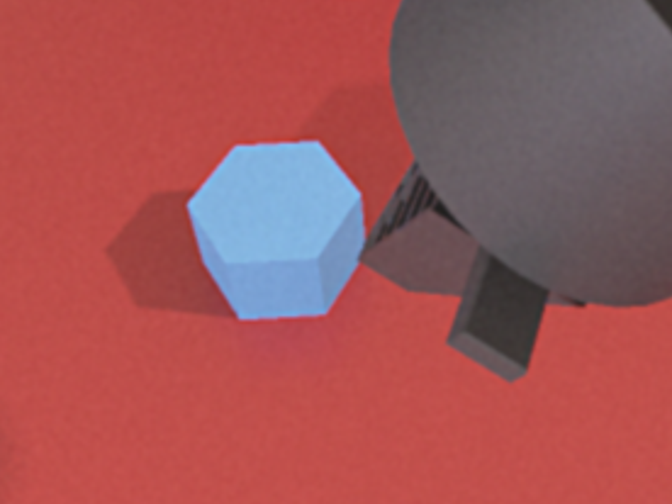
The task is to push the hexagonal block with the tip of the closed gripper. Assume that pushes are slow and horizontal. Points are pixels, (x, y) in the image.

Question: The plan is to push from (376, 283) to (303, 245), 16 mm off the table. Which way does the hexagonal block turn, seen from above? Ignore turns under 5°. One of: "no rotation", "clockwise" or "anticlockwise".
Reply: no rotation
